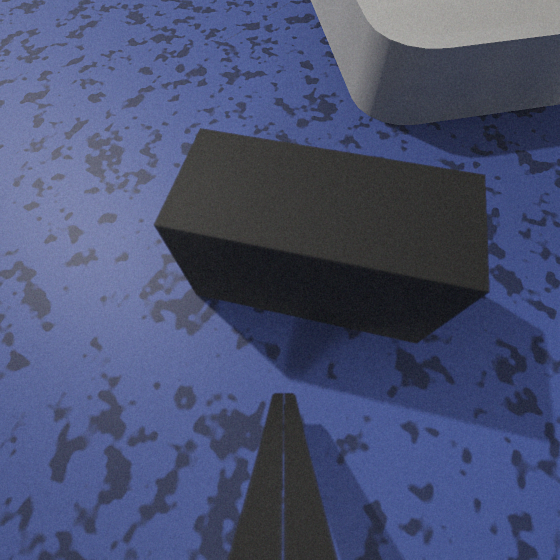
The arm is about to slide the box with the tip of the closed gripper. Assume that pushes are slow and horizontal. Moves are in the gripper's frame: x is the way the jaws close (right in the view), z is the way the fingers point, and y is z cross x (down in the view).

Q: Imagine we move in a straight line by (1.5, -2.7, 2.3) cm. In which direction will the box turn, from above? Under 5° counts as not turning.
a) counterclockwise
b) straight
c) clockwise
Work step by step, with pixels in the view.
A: The push goes from (283, 400) to (335, 275).
In the view, it goes mostly up.
The center of mass is at (317, 244). Projected to the push's height, it's at (313, 263).
The push's line passes right of the center of mass.
Pushing up, right of the center of mass, turns it counterclockwise.
Answer: a

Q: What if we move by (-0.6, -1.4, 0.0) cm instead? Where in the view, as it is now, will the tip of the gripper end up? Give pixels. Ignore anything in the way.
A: (257, 348)
